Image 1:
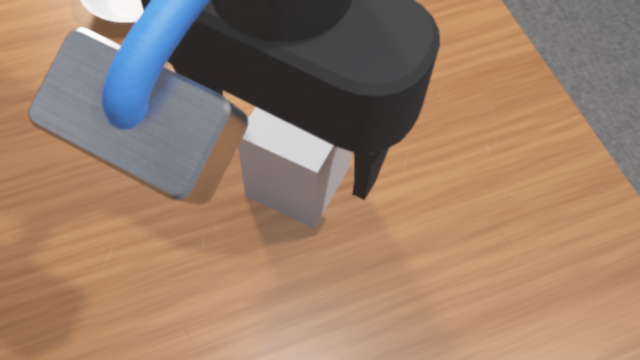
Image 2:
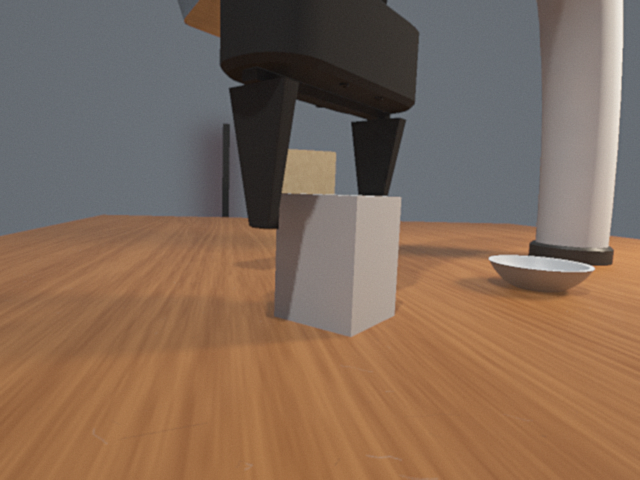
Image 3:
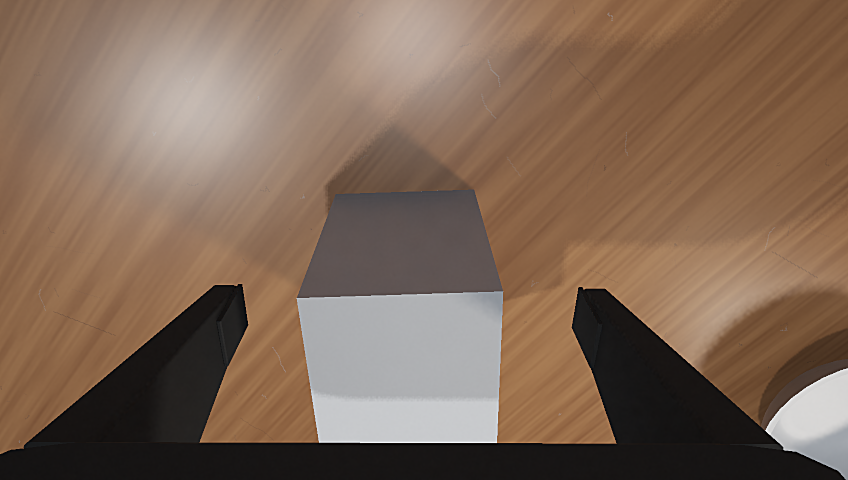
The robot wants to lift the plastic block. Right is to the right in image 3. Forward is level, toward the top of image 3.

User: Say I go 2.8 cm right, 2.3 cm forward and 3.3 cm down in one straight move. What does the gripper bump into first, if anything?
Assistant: The plastic block
